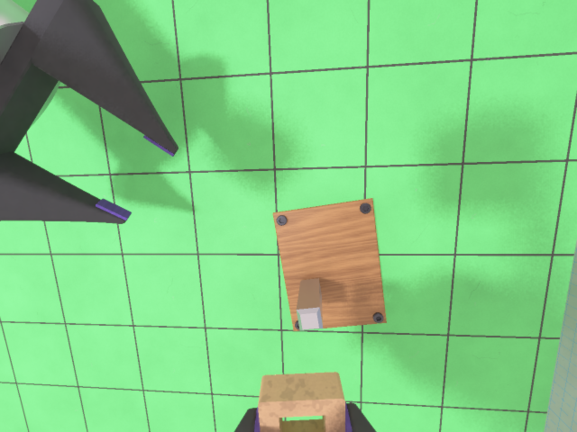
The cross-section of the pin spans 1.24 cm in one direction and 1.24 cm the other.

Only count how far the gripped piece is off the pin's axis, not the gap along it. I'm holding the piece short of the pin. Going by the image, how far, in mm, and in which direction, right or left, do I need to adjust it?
1.3 mm, right
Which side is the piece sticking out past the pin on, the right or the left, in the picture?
left
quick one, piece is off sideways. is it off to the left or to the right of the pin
to the left
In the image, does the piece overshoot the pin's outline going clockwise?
Yes.
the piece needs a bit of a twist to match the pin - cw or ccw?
ccw
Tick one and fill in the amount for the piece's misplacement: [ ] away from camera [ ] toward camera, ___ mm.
Toward camera, 1.5 mm
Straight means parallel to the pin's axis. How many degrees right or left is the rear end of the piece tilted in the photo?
6° right.
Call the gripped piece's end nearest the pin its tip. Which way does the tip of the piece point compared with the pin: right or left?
Left
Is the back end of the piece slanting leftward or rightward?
It slants rightward.
